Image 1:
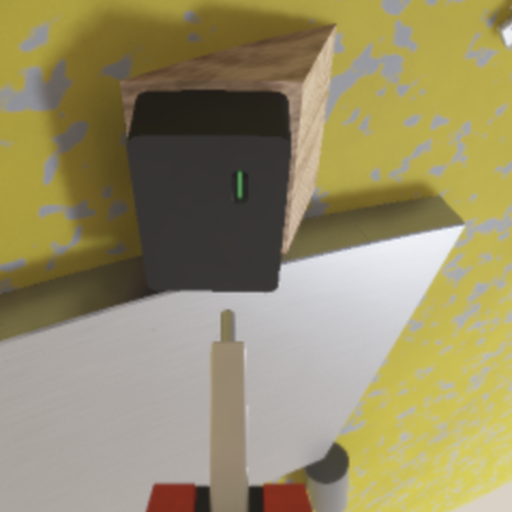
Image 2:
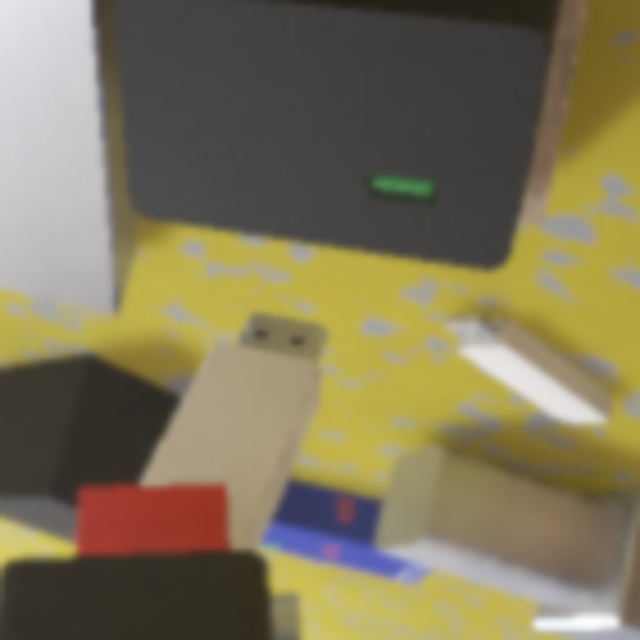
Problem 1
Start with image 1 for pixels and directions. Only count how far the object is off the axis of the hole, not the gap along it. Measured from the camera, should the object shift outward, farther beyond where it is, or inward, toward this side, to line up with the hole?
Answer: Inward
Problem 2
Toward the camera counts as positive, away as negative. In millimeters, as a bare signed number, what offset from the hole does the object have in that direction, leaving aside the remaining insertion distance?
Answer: -5.7
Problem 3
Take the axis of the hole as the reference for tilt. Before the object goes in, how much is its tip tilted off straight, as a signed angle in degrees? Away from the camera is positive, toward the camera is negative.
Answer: -3°
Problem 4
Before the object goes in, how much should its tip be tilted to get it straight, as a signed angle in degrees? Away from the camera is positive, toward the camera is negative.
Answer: +3°
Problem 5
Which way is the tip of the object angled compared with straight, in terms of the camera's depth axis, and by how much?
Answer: Toward the camera, 3°
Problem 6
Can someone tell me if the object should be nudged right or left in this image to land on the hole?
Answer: It should be nudged right.
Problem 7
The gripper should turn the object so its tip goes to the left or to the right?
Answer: So the tip goes to the right.
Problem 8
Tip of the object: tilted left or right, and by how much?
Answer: Left by 2°
